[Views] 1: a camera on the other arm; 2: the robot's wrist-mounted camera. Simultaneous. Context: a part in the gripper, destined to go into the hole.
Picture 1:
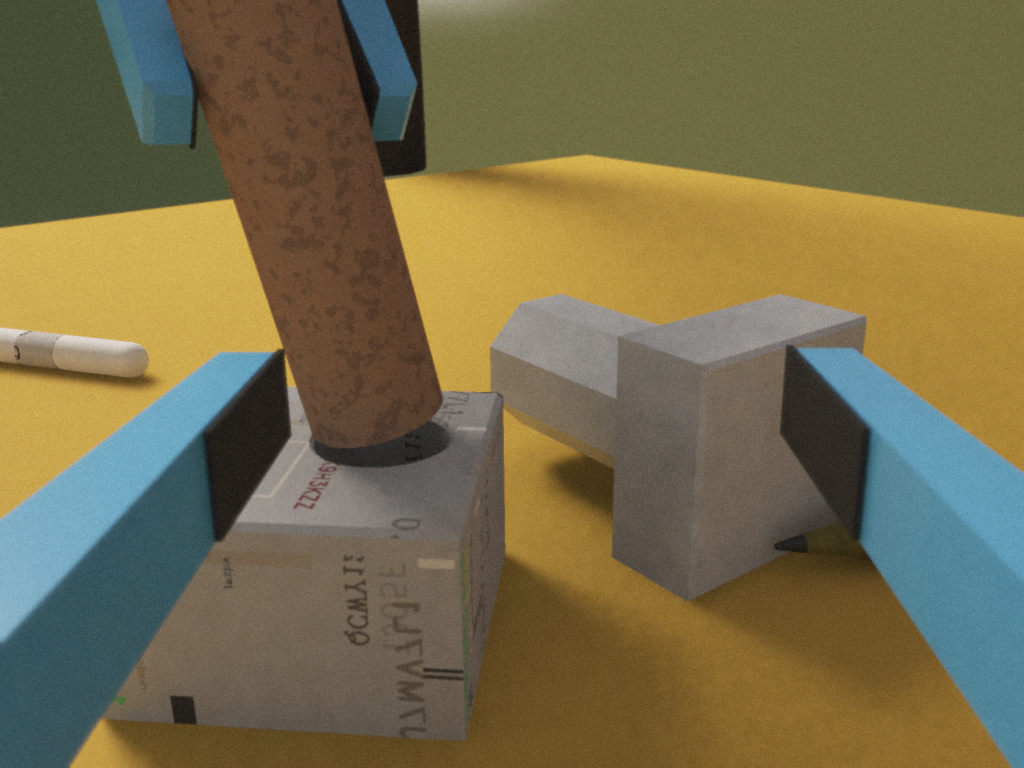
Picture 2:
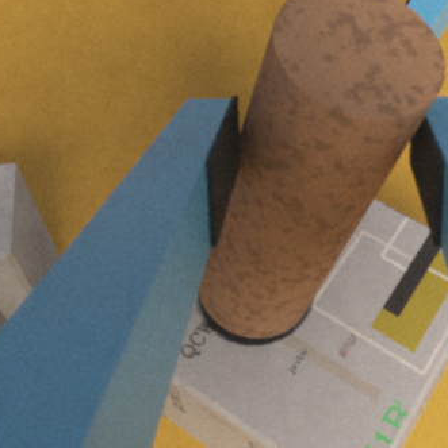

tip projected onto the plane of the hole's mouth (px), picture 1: (378, 435)
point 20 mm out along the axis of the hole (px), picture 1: (375, 325)
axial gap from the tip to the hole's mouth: 4 mm
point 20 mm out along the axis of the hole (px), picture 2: (251, 239)
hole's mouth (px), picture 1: (382, 437)
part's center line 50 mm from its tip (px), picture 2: (318, 141)
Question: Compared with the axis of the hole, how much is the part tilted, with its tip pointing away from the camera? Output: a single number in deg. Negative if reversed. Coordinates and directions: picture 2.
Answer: 2.0
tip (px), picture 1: (377, 413)
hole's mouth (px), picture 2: (254, 287)
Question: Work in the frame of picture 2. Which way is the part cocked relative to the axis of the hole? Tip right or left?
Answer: left
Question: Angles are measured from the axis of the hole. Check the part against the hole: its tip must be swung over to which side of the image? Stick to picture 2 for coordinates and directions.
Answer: Right
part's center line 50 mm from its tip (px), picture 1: (289, 123)
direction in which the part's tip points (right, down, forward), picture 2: [-0.24, 0.58, 0.78]
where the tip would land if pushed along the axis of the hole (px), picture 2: (255, 291)
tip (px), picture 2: (255, 282)
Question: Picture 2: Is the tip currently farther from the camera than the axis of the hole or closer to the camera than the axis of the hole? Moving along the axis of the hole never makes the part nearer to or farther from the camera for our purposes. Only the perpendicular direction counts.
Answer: closer
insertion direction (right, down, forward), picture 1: [0.01, 0.94, 0.35]
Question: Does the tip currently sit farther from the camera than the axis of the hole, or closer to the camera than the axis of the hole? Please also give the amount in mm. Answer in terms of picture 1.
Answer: farther, 1 mm
